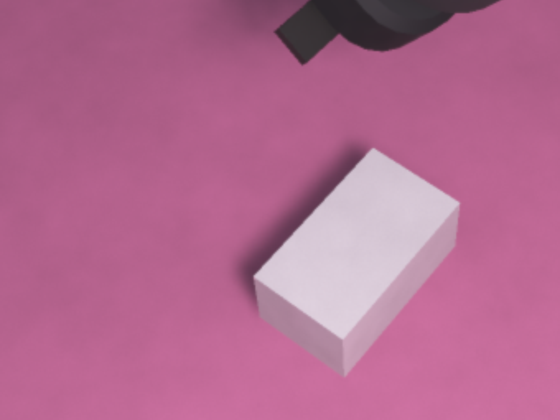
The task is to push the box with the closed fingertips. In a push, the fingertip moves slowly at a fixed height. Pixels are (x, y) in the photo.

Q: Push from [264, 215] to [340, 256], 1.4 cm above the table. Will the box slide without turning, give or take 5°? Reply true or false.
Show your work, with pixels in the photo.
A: In the photo, it goes mostly right.
The center of mass is at [358, 260]. Projected to the push's height, it's at [358, 265].
The push's line passes through the center of mass.
Pushing right, through the center of mass, slides it with almost no turn.
Answer: true
